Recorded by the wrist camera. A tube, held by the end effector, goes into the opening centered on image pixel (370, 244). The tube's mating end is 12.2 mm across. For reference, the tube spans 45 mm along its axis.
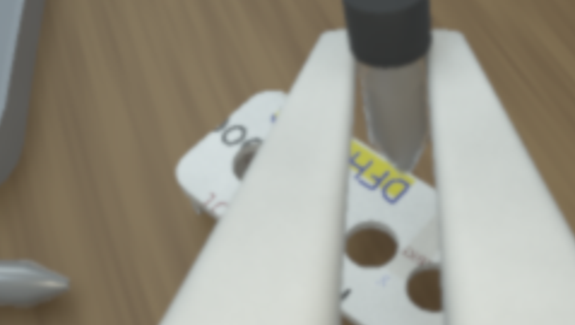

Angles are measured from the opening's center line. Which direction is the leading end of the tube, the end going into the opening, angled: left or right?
right
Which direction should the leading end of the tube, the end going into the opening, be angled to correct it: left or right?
left
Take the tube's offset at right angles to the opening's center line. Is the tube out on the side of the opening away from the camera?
No
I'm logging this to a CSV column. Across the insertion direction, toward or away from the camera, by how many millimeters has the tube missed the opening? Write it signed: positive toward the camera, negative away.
3
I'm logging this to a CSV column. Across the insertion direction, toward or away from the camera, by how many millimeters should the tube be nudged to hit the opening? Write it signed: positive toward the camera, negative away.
-3
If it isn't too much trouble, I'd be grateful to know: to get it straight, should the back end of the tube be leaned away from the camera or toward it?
Toward
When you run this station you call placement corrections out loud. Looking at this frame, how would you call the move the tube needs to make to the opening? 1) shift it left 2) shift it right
1
